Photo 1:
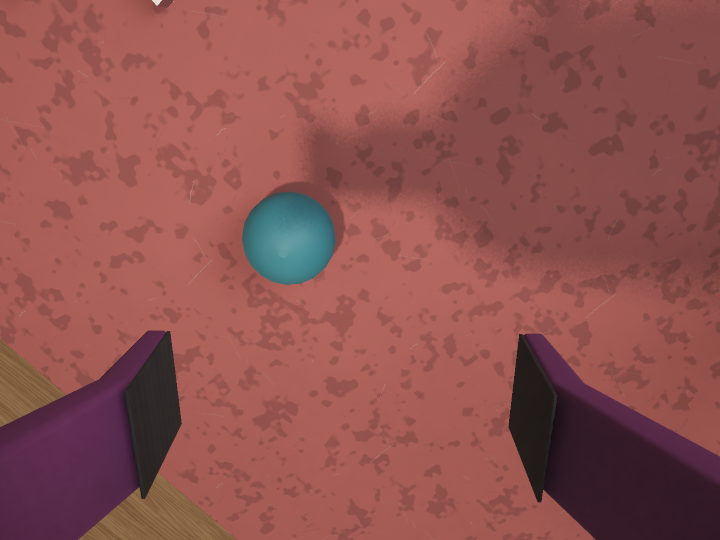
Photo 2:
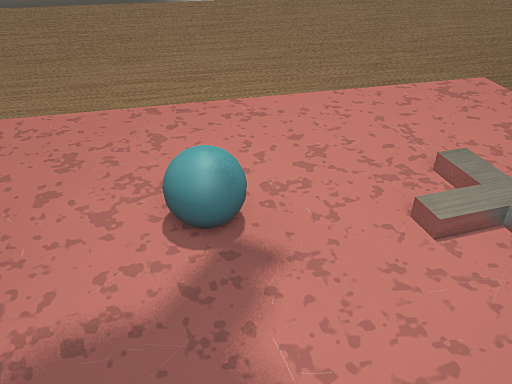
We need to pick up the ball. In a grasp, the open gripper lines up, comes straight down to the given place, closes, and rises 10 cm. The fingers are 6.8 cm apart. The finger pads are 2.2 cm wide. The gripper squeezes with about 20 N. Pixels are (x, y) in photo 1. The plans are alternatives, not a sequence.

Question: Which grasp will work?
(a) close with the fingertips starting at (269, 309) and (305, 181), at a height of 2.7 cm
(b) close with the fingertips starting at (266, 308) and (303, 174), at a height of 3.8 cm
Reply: (a)

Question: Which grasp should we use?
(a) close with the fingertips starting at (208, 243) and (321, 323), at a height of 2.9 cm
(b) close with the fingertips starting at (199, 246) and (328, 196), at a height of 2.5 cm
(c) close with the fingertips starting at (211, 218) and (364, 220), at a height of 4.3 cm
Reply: (b)

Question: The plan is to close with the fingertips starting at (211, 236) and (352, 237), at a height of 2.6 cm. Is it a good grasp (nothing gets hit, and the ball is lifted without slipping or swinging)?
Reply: Yes
